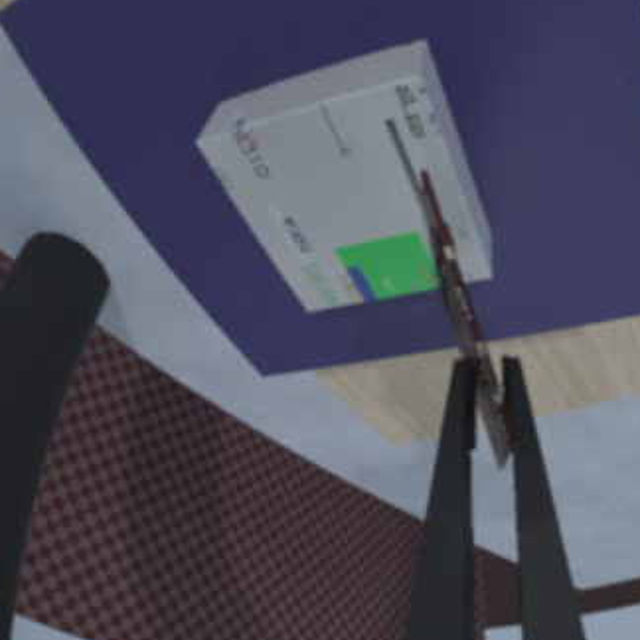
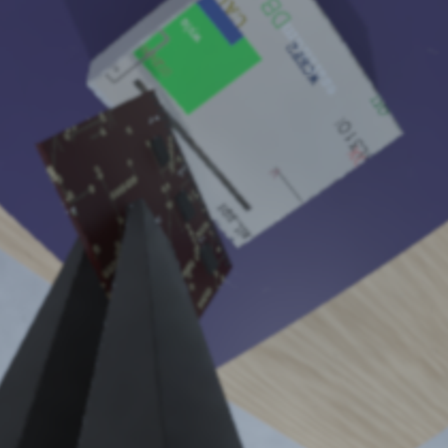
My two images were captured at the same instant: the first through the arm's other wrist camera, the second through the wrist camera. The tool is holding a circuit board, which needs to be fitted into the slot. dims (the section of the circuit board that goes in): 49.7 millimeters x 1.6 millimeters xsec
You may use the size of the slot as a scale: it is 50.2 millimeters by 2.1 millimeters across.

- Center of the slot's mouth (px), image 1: (422, 202)
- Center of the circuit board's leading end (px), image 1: (431, 230)
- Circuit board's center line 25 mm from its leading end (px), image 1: (463, 328)
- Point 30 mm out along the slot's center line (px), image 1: (414, 292)
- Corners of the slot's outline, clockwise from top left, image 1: (384, 120), (392, 118), (454, 268), (447, 270)
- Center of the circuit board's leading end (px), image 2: (192, 180)
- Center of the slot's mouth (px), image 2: (196, 148)
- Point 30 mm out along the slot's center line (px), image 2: (208, 206)
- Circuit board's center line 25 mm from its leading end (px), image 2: (156, 214)
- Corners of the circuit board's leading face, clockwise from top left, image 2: (149, 92), (155, 89), (232, 264), (227, 266)
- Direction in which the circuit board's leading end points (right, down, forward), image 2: [0.40, -0.32, 0.86]
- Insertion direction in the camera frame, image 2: [0.00, -0.50, 0.87]
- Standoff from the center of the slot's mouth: 12 mm
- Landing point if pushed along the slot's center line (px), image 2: (188, 158)
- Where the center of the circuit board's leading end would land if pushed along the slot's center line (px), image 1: (434, 196)
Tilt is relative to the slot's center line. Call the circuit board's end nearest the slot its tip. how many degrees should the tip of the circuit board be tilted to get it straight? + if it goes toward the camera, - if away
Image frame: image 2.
+15°
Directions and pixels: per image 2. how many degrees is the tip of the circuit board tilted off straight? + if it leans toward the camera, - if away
-15°
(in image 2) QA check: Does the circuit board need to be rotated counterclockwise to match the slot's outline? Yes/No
Yes
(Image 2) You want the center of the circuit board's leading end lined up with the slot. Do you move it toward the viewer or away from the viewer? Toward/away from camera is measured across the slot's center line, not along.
Toward
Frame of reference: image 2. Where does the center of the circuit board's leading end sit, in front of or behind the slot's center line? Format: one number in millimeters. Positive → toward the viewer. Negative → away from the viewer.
-2
